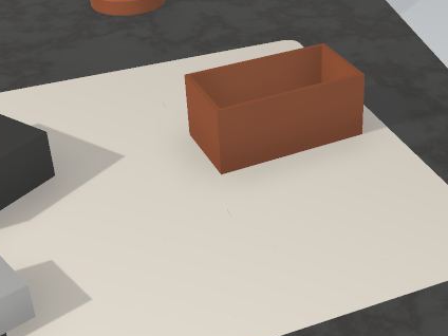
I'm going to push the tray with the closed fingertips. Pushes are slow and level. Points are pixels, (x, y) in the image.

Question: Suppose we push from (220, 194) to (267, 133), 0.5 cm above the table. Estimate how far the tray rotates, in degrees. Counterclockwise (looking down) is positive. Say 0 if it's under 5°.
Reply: -26
